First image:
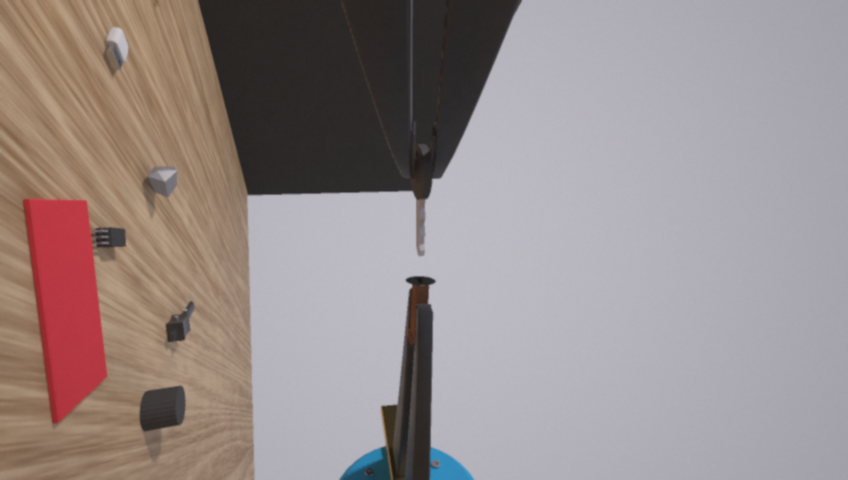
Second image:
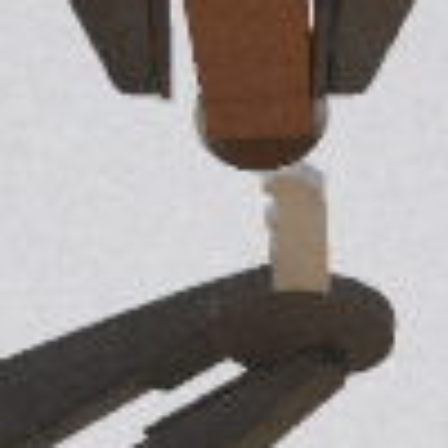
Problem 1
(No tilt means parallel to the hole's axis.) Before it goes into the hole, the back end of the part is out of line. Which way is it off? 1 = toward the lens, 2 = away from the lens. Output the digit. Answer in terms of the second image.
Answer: 1

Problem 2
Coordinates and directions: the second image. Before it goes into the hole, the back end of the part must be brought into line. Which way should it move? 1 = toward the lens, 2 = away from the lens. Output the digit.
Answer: 2

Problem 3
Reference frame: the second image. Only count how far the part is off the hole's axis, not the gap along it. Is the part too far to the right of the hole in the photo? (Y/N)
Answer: Y

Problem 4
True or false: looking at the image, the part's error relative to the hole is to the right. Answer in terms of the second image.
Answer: True
